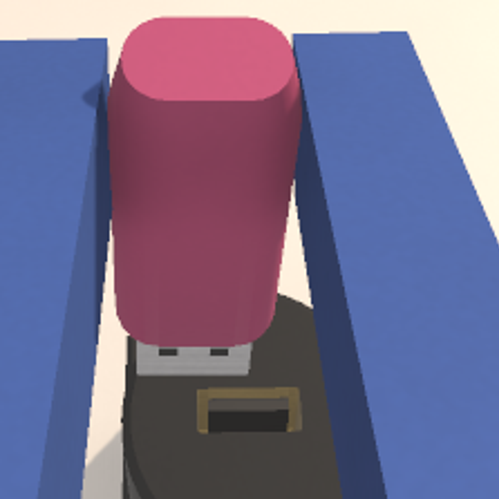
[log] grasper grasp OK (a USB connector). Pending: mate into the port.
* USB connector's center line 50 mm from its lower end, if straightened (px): (184, 79)
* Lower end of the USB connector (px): (192, 353)
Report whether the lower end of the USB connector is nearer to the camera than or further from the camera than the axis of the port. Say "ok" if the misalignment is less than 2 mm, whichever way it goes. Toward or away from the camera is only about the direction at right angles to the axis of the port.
ok
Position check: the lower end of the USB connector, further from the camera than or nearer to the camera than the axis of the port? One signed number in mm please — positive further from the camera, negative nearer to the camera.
-1.1
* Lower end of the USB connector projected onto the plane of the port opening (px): (194, 418)
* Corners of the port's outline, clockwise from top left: (196, 388), (299, 387), (302, 431), (197, 432)
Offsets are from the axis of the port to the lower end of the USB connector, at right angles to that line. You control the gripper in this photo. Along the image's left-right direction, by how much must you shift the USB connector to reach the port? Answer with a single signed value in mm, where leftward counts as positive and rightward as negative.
-6.5 mm
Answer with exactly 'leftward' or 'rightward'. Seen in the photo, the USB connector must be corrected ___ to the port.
rightward
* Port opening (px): (249, 409)
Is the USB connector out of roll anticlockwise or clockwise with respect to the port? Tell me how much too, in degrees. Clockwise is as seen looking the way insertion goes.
0°
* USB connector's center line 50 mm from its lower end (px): (206, 78)
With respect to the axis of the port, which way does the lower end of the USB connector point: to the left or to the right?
Left
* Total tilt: 2°
